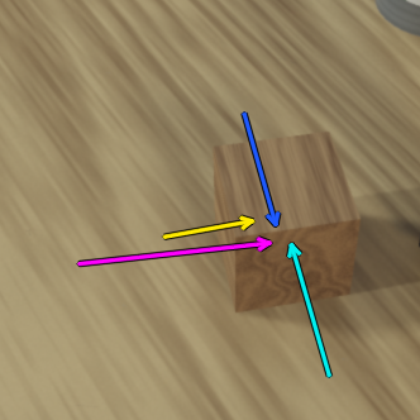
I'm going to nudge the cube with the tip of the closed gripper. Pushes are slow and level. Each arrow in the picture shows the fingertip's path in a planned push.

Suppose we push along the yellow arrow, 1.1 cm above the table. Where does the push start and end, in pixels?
From (164, 236) to (252, 221)

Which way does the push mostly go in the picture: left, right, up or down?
right

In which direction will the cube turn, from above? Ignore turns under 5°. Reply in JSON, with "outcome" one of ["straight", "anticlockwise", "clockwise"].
{"outcome": "clockwise"}
